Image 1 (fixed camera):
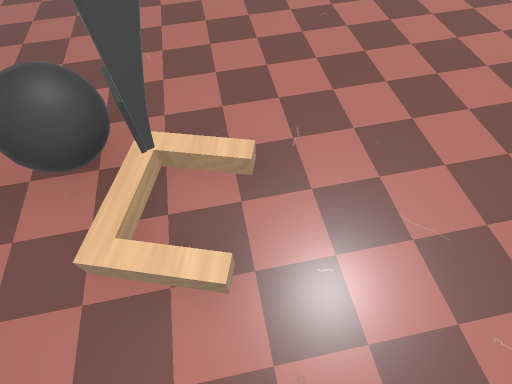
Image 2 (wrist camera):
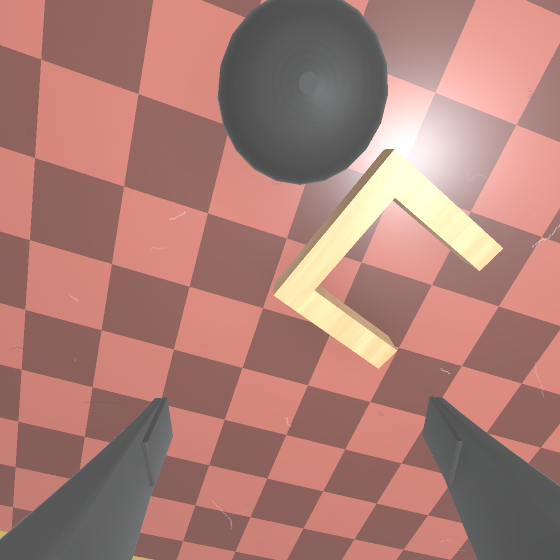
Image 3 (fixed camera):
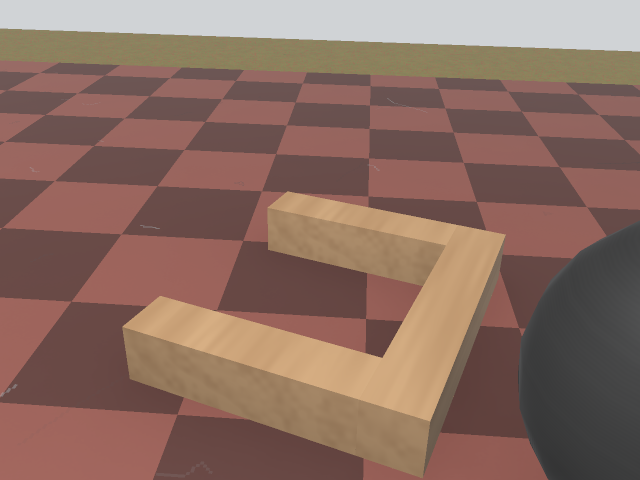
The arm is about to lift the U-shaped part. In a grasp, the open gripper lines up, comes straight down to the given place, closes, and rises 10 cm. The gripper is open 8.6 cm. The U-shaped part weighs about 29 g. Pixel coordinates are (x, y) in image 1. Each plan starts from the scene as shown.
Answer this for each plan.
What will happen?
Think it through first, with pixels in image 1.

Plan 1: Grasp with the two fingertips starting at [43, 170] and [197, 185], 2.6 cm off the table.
Way in: a finger hits the ball at [16, 126].
Answer: A finger hits the ball on the way in.

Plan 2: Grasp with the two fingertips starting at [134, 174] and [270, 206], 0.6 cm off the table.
Way in: a finger hits the U-shaped part at [119, 175].
Answer: A finger hits the U-shaped part on the way in.
